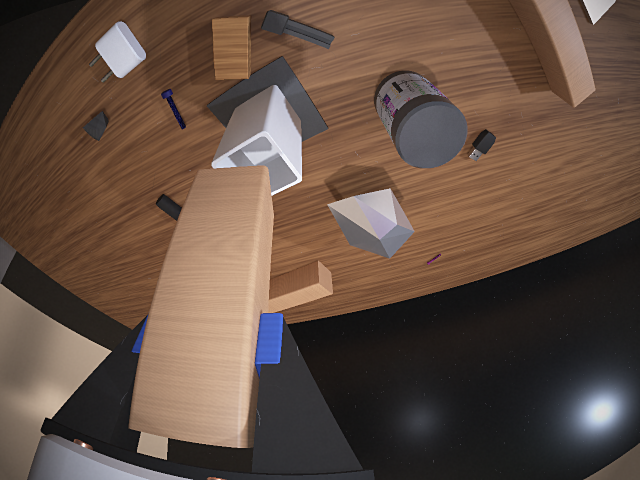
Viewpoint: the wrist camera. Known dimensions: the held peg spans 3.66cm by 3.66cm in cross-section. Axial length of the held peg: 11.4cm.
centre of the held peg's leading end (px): (236, 195)
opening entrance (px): (256, 171)
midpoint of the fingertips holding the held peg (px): (214, 322)
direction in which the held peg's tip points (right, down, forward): [-0.04, -0.77, 0.64]
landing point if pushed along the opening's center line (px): (243, 167)
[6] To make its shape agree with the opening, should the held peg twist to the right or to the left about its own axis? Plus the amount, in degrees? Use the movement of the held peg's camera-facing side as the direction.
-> 30° left
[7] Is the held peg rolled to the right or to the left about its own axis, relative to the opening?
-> right
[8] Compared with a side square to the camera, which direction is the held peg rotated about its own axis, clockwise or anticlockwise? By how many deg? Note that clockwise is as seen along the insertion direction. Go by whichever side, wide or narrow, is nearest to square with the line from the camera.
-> 20° anticlockwise
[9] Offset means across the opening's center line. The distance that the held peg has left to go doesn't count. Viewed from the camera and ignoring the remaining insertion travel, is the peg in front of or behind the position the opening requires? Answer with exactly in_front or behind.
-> in_front
